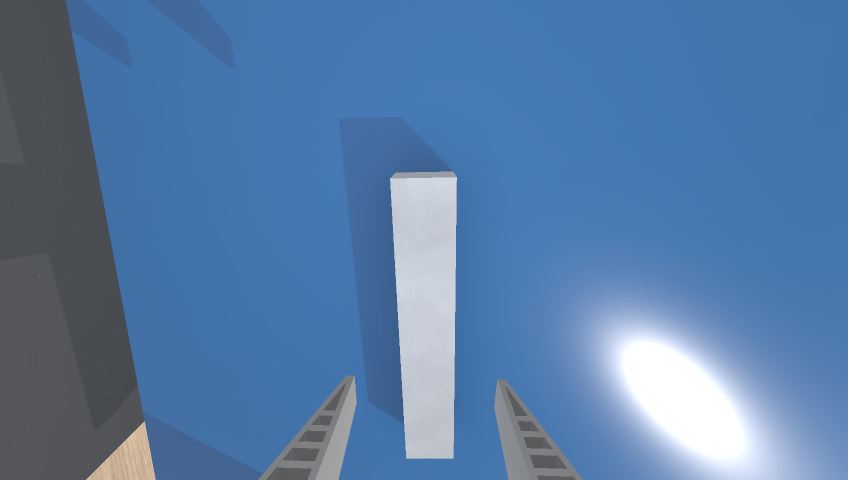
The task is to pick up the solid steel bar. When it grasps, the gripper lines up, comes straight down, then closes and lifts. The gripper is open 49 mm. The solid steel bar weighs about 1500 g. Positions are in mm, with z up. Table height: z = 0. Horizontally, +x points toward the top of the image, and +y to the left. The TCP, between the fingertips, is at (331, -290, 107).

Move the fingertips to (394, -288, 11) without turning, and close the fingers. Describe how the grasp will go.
It swings in the fingers, since they grip too far from its center of mass.
